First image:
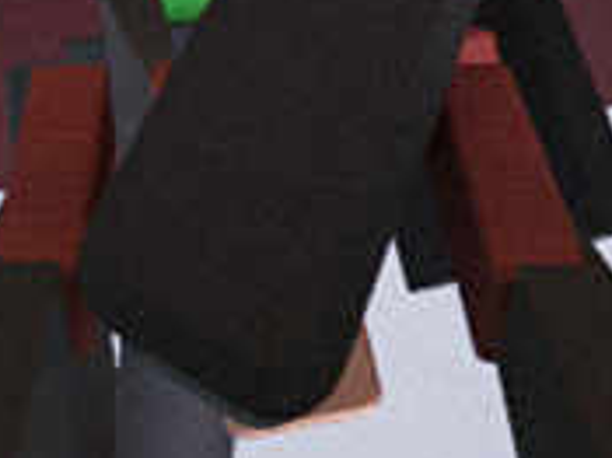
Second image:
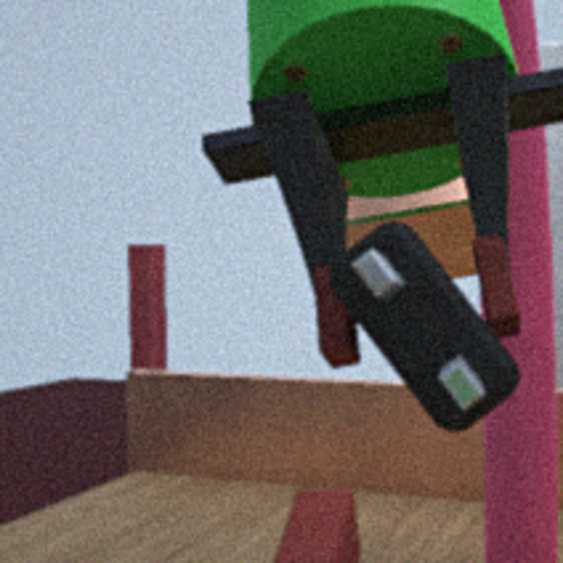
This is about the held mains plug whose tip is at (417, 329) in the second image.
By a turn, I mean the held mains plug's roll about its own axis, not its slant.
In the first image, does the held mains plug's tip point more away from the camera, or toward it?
Away
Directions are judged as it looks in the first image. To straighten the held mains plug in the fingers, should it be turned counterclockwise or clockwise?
Counterclockwise
